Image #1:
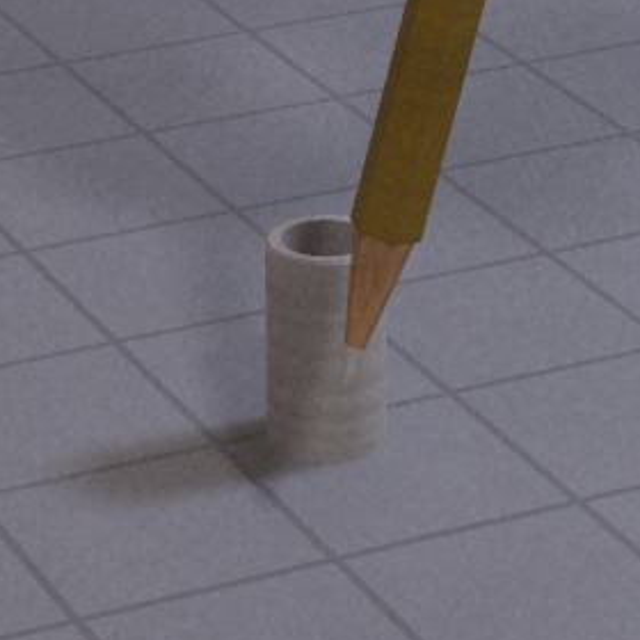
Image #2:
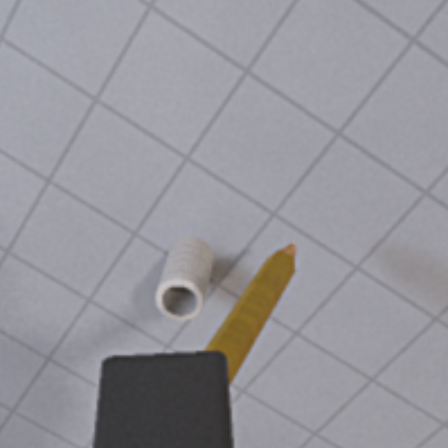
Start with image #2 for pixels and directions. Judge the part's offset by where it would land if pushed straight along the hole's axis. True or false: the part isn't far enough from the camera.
True
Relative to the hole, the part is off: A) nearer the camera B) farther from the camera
A
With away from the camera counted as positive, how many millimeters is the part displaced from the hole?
-26 mm
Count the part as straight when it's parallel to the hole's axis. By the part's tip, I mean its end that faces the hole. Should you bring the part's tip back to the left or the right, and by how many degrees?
The left, 12°
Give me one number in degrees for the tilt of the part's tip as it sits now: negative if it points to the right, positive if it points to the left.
-12°
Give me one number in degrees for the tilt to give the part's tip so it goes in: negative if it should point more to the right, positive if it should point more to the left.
+12°
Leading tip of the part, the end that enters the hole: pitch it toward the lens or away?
Toward the lens
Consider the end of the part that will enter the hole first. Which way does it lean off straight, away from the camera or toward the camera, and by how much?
Away from the camera, 9°
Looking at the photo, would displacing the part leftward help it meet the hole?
Yes
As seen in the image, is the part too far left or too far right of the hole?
Too far right
